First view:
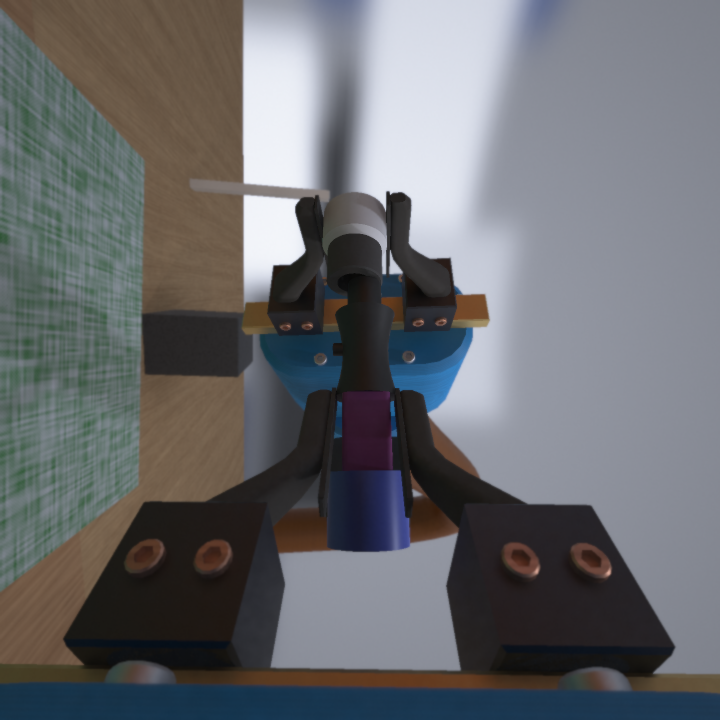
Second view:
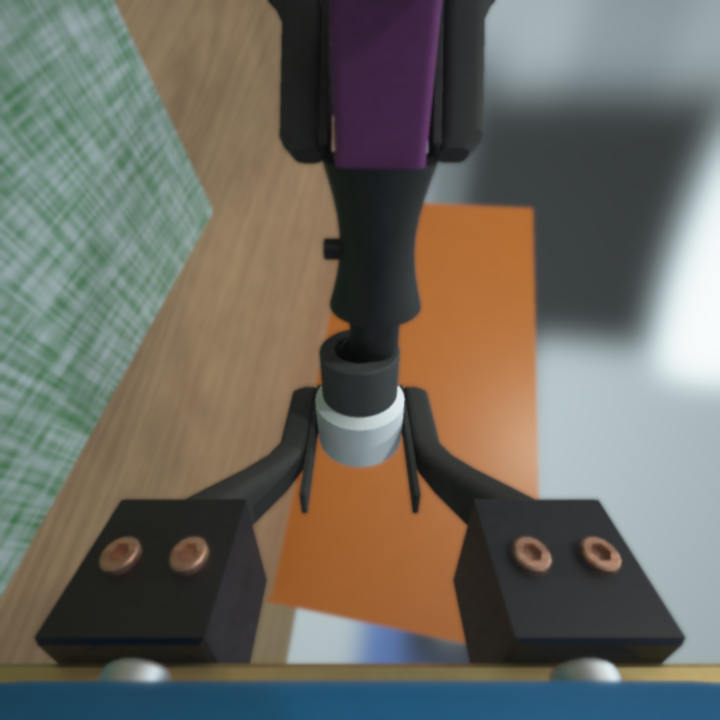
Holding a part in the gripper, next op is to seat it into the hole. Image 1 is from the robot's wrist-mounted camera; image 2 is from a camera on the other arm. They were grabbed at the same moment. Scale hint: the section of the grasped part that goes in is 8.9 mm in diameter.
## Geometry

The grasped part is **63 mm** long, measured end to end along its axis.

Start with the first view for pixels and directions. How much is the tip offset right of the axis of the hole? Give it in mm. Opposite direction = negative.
2.6
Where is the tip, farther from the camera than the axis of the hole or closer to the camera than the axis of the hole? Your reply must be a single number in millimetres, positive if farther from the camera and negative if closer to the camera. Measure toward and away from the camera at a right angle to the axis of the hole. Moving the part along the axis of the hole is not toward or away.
-0.1
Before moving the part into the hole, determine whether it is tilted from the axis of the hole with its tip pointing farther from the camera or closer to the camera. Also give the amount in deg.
closer, 3°
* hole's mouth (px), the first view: [354, 283]
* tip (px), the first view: [364, 284]
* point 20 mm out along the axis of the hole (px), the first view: [354, 352]
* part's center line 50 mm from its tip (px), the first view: [367, 481]
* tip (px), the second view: [373, 347]
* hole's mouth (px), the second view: [359, 348]
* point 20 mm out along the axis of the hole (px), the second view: [359, 240]
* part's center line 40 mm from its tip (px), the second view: [382, 70]
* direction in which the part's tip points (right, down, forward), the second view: [0.00, 0.78, 0.62]
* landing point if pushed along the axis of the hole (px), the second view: [373, 348]
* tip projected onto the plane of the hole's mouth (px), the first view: [364, 283]
